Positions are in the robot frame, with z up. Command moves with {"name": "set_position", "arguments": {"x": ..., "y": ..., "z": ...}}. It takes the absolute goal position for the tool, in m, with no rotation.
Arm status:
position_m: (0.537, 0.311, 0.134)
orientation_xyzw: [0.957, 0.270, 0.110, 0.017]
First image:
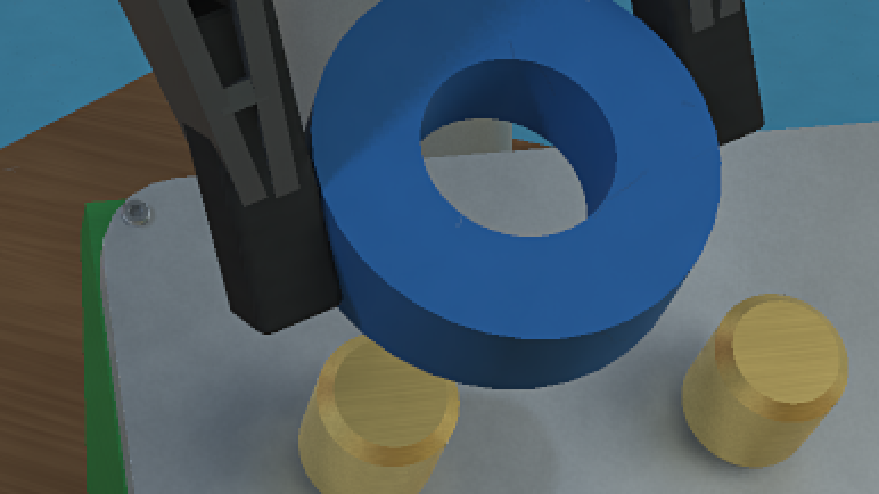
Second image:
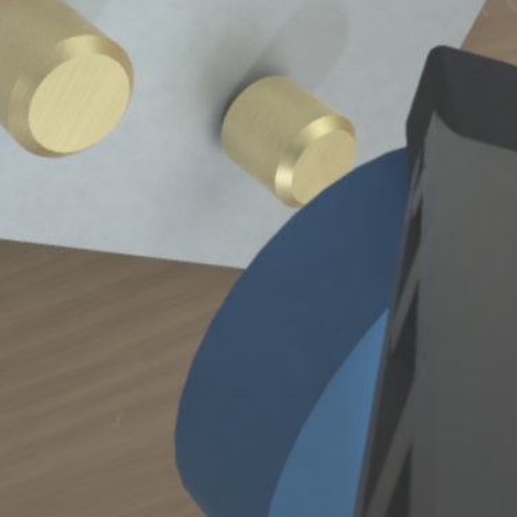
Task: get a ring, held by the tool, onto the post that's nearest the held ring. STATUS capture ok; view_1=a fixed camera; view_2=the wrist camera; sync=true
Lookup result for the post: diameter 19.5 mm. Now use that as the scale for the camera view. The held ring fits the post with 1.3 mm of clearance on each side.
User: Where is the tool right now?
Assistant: (0.537, 0.311, 0.134)
